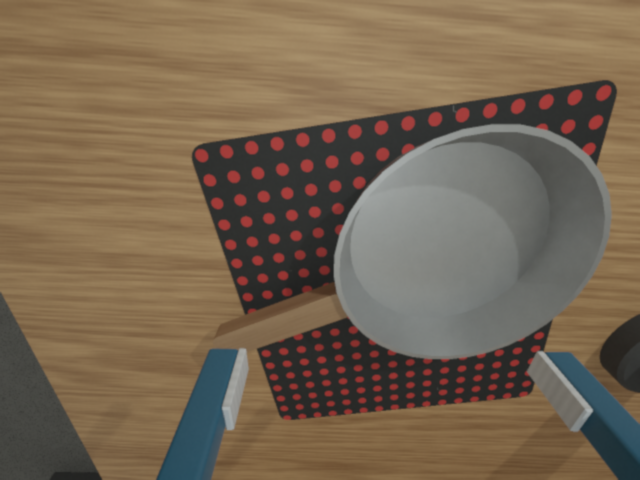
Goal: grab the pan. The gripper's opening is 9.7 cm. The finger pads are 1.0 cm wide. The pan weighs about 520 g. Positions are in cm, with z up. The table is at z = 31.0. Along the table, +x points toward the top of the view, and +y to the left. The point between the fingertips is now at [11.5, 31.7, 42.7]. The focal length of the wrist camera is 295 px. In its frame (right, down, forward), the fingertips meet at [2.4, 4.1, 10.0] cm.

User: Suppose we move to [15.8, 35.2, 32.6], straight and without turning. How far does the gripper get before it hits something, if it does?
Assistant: About 10.3 cm

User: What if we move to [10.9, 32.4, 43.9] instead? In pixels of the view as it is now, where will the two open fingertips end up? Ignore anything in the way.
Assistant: [219, 402] and [527, 404]

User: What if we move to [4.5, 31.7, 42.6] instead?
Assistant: [265, 465] and [479, 466]
